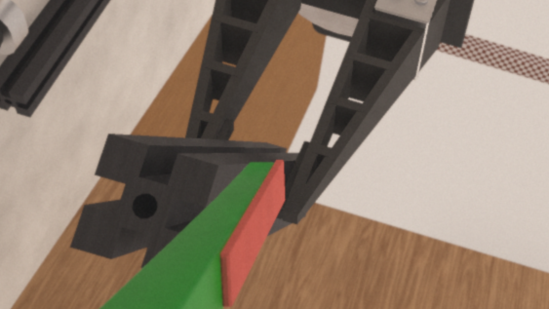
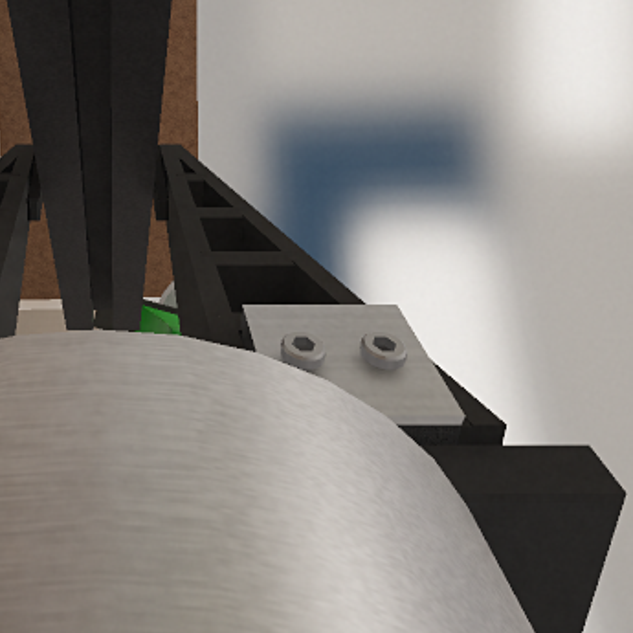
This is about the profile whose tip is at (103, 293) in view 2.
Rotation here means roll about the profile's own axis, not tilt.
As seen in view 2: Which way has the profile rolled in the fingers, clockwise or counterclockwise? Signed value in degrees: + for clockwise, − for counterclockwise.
0
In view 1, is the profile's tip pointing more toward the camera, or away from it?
Toward
